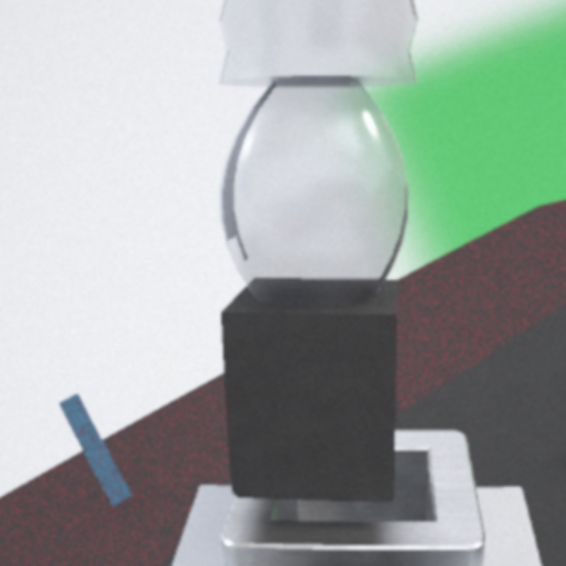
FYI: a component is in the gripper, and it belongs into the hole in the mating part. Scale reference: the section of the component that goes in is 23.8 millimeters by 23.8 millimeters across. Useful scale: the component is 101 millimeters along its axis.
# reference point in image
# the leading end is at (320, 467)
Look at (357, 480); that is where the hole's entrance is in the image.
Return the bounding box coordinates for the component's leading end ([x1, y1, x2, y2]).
[237, 437, 391, 502]
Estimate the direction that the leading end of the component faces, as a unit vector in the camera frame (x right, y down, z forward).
[-0.02, 0.96, 0.28]
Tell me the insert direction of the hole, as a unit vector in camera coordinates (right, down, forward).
[0.00, 0.95, 0.32]
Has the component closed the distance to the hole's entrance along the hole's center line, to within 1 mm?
no
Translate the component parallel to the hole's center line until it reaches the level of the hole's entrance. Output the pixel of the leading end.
(321, 486)
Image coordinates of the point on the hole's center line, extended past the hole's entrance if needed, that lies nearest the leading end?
(356, 461)
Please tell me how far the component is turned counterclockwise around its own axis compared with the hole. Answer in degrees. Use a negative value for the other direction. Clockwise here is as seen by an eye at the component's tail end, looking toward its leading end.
0
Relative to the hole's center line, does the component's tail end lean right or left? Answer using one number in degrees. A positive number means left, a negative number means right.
-1
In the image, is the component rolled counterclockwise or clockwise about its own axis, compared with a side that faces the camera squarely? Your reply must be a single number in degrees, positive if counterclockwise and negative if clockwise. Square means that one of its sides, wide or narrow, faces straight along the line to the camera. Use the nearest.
-6
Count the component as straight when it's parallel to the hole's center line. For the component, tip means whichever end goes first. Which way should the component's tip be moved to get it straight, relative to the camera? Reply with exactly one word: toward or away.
away
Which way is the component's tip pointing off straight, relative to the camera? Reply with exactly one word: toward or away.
toward
